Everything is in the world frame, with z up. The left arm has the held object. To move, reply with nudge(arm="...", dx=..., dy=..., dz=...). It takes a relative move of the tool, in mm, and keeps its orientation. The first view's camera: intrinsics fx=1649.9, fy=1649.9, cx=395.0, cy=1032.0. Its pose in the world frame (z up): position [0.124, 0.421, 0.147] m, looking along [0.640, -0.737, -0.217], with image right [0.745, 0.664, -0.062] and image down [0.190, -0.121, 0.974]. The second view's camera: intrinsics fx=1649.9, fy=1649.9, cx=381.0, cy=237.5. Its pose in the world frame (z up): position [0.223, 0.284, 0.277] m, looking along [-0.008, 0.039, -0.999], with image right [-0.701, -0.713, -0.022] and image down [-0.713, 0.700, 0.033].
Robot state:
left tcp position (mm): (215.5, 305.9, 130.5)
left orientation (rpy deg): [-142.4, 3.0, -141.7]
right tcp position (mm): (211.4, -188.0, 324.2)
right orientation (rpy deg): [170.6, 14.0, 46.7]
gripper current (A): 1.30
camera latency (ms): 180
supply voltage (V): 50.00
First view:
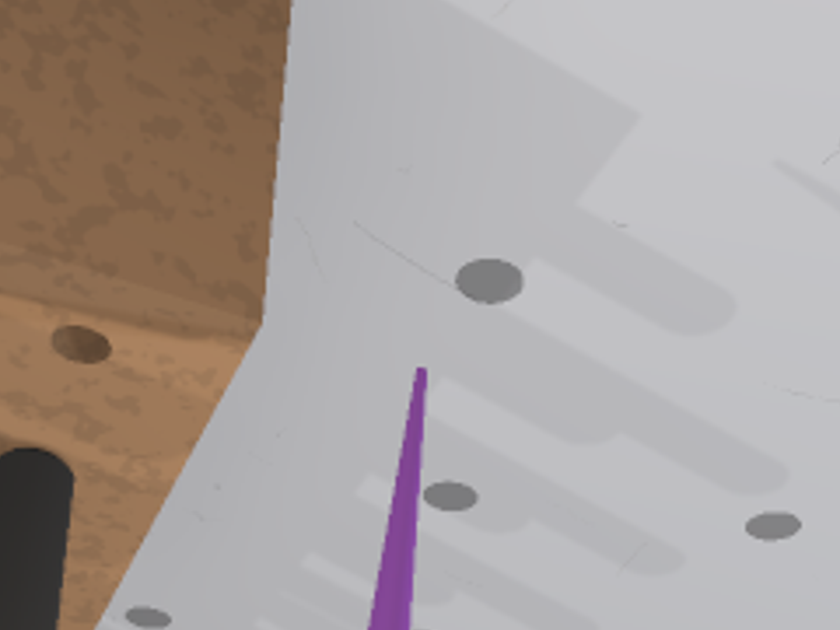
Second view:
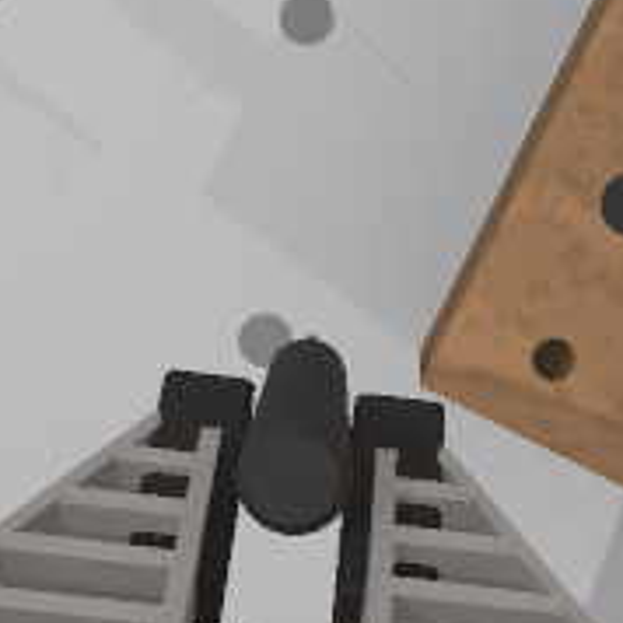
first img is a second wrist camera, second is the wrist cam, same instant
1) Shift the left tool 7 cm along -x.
nudge(arm="left", dx=-70.0, dy=0.0, dz=0.0)
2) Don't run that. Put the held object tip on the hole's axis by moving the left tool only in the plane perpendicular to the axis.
nudge(arm="left", dx=-25.8, dy=-21.9, dz=0.0)
